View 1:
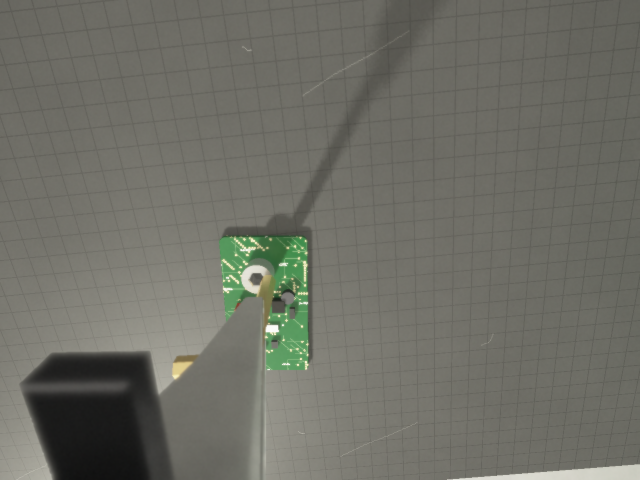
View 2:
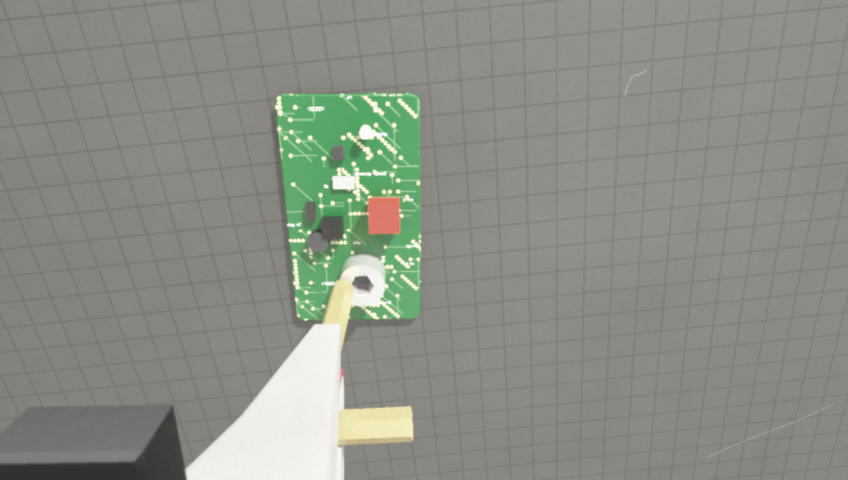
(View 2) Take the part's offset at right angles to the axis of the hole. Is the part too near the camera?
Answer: No
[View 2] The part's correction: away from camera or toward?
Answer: Toward the camera.
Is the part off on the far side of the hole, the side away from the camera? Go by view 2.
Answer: Yes
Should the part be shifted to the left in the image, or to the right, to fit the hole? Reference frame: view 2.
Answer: It should be shifted to the right.
